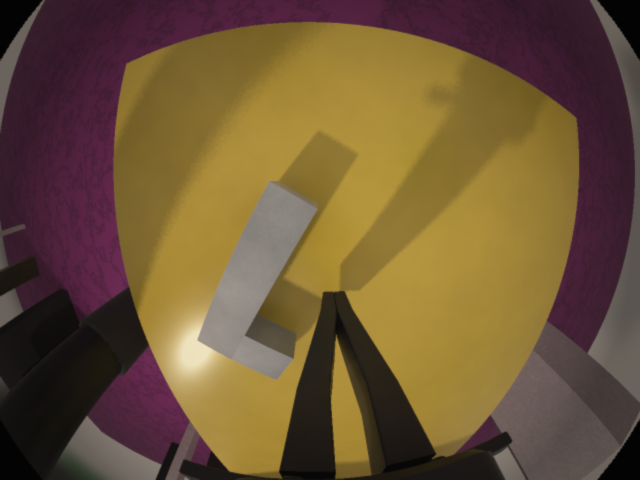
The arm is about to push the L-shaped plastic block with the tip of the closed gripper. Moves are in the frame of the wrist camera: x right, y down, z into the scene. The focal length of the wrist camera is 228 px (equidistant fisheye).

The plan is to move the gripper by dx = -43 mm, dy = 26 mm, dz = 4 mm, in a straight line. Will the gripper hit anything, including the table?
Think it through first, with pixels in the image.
Path of the gripper's tip: (333, 305) to (274, 335)
Height above the table: 14 mm to 16 mm
After 37 mm, a finger hits the L-shaped plastic block at (276, 351).
Answer: Yes

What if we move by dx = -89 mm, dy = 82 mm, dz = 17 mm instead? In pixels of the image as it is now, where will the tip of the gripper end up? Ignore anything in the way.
(232, 379)
